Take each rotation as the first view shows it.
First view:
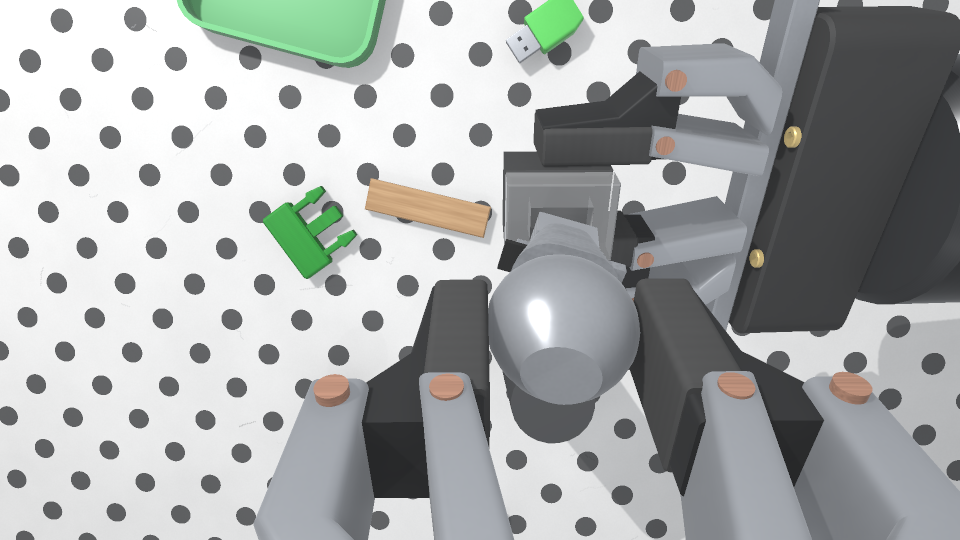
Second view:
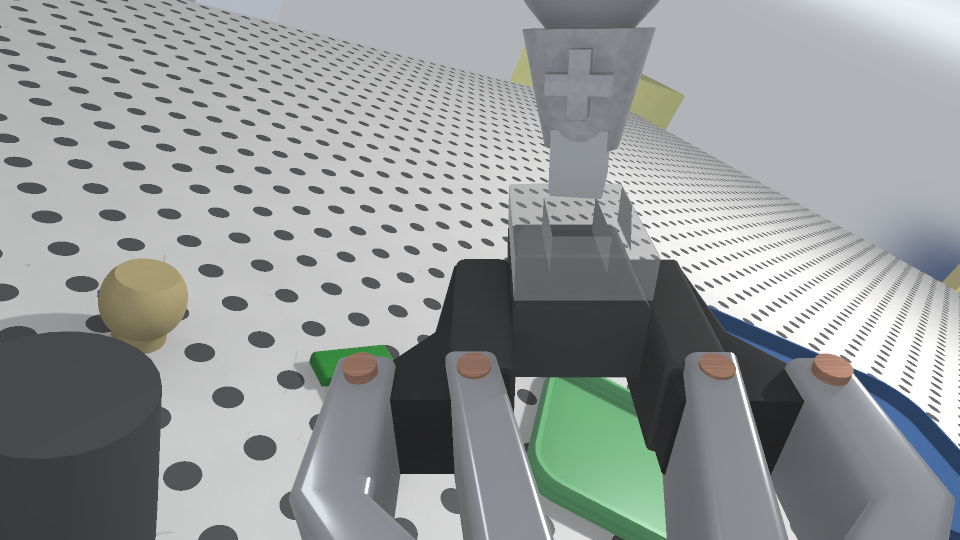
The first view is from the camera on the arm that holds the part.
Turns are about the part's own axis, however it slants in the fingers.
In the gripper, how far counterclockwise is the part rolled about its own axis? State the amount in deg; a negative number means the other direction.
-14
